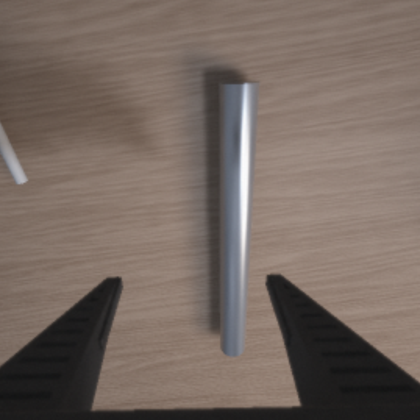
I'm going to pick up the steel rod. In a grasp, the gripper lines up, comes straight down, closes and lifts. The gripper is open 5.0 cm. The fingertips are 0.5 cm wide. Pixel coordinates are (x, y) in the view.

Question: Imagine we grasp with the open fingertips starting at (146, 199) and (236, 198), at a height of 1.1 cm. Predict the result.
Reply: A finger hits the steel rod on the way in.
